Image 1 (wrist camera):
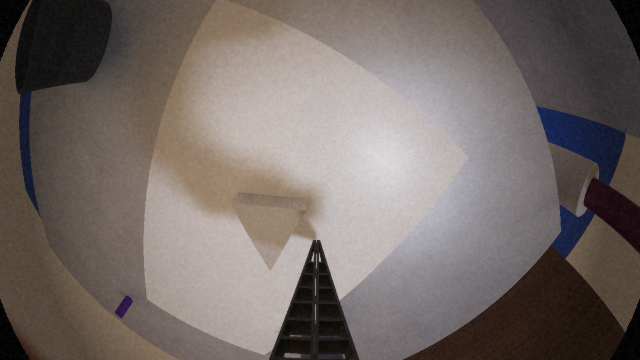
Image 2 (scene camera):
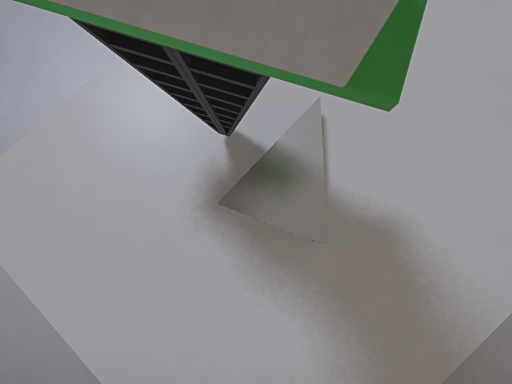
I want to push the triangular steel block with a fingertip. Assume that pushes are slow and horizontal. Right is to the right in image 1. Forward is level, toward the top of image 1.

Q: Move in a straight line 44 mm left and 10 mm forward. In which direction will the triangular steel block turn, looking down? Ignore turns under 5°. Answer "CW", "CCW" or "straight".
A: CW
